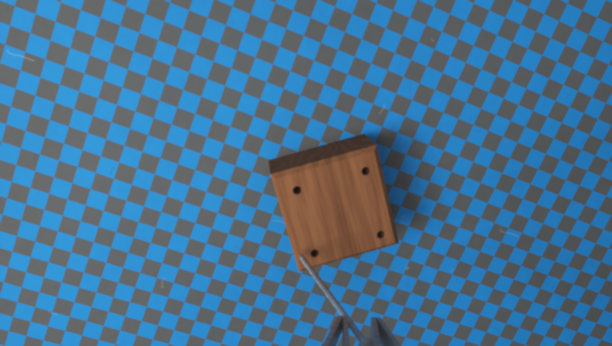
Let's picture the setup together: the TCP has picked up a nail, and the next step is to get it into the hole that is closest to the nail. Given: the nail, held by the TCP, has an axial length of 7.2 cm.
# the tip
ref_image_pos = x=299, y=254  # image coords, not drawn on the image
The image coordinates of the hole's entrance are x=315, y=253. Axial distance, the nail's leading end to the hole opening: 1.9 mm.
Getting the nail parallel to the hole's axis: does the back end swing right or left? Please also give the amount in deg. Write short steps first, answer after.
Tip at x=299, y=254
50 mm back along its center line: x=340, y=310
If it were straight, that would be at x=313, y=316
The difference has a component of 28.4 px right
At about 3.01 px/mm, that's 28.4 / 3.01 = 9.4 mm
Its back end leans asin(9.4 / 50) = 11° that way, so its tip points left
Final answer: 11° left

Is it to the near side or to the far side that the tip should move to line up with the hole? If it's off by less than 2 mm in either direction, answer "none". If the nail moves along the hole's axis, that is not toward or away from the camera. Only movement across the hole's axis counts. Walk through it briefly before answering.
Tip at x=299, y=254, hole at x=315, y=253
Gap along the axis ≈ 1.9 mm
Pushed straight in, it lands at x=299, y=252
Its miss has a component of 5.3 px to the near side
Scale that way ≈ 2.14 px/mm
Offset = 5.3 / 2.14 = 2.5 mm
Final answer: far side

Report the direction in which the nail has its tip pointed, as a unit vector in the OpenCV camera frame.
[-0.29, -0.23, 0.93]

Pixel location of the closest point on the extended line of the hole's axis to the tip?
x=315, y=255
